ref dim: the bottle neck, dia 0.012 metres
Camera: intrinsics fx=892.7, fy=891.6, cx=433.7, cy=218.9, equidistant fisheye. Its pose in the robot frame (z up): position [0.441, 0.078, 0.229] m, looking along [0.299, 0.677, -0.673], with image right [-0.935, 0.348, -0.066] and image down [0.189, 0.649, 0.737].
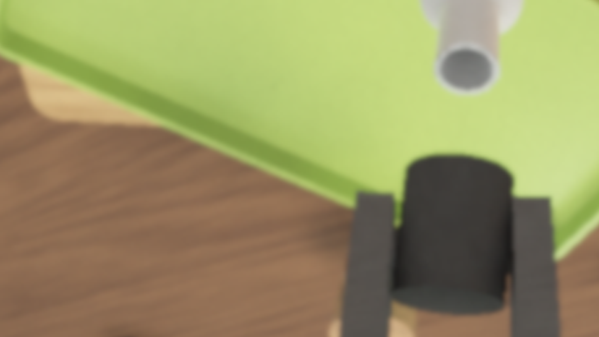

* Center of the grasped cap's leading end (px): (459, 174)
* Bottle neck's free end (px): (466, 70)
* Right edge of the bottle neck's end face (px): (499, 72)
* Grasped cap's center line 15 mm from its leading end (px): (451, 263)
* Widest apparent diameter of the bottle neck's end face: 66 px
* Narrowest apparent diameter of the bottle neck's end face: 51 px
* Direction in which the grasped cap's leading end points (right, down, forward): [0.10, -0.94, 0.32]
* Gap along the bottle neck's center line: 26.6 mm
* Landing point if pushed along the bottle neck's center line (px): (466, 72)
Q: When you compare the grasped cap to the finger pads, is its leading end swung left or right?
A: Right
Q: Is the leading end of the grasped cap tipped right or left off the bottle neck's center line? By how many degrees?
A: Right, 2°
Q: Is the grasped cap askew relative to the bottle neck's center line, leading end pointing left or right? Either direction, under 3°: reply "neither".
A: neither
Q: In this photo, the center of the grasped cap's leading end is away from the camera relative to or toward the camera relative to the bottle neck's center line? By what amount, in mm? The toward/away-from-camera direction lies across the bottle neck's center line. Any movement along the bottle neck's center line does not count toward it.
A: Away, 0.4 mm
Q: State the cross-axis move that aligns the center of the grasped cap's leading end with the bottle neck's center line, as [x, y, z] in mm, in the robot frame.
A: [-0.2, -0.4, 0.0]
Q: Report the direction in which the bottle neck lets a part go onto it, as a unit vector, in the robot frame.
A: [0.00, 0.00, -1.00]
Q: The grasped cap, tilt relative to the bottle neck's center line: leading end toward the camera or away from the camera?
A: Toward
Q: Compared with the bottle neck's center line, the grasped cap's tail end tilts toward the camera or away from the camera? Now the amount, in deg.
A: Away, 23°
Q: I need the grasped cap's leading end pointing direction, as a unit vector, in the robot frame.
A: [-0.17, -0.36, -0.92]
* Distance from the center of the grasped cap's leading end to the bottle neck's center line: 0.4 mm
